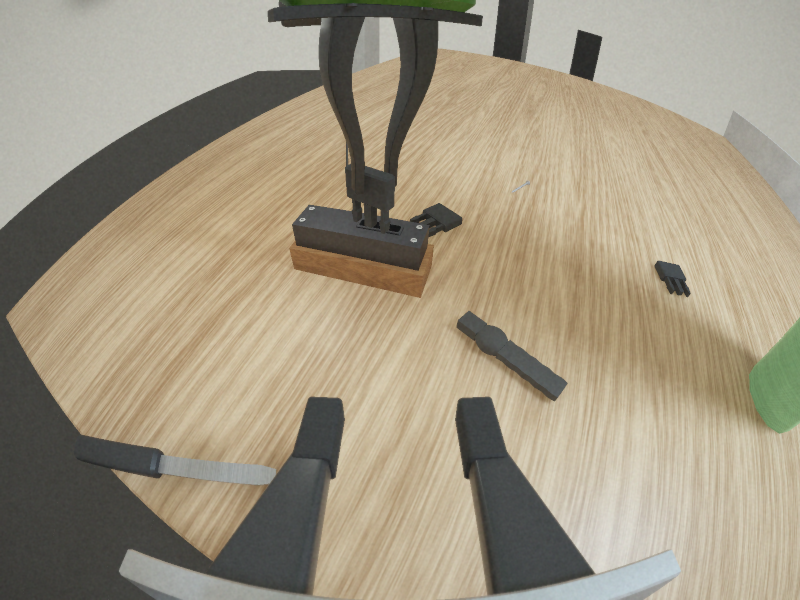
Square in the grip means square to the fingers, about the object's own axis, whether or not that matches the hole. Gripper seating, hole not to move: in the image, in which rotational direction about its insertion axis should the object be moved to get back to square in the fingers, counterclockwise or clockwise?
Clockwise
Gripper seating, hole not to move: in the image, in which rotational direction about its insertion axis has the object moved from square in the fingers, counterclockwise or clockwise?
Counterclockwise
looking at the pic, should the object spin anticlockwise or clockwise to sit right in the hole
anticlockwise
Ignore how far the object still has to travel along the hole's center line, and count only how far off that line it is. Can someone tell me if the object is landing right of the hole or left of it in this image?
It's landing left of it.
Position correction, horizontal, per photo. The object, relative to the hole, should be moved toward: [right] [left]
Right
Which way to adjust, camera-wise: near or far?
Far.
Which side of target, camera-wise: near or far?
Near.
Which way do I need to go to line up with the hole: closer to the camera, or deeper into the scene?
Deeper into the scene.
